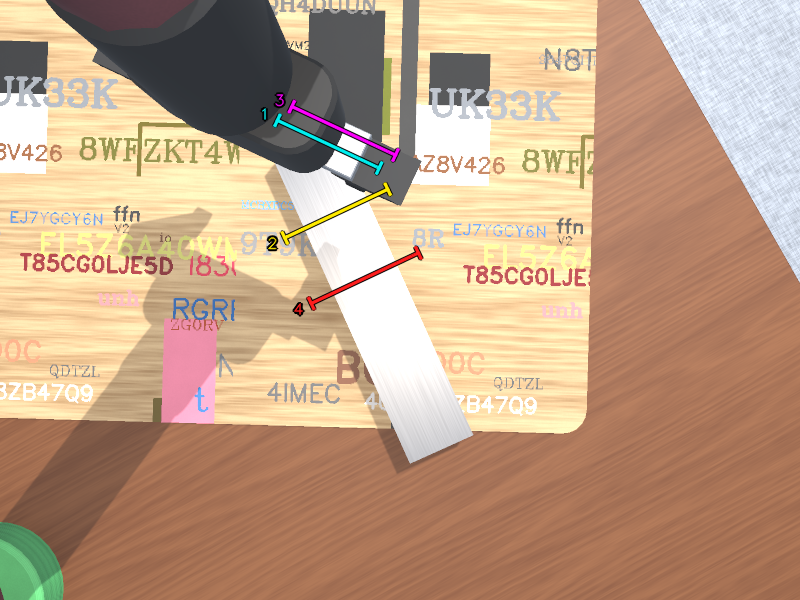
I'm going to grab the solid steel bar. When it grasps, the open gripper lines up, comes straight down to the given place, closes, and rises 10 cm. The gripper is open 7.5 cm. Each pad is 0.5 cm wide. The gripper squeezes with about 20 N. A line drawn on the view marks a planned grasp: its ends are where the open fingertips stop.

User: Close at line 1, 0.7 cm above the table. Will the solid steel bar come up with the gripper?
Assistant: No
